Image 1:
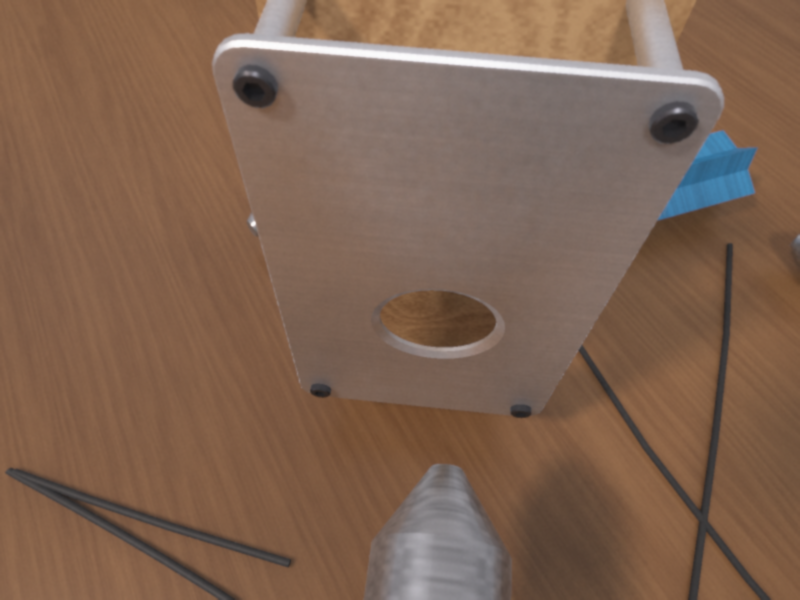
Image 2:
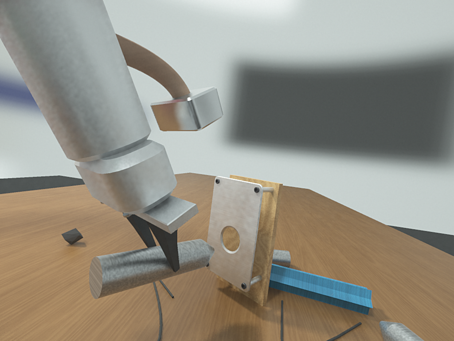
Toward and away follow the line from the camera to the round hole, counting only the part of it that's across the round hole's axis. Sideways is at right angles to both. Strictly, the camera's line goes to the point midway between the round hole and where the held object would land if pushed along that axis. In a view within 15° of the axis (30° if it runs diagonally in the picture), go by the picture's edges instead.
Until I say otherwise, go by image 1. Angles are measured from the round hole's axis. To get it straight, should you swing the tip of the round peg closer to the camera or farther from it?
closer
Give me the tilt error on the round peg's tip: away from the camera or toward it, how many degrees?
Away from the camera, 1.8°
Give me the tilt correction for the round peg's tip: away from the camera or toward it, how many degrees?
Toward the camera, 1.8°
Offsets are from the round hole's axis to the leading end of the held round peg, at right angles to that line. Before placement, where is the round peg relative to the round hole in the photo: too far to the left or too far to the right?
It's too far to the right.
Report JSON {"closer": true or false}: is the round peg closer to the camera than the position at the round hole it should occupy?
{"closer": false}
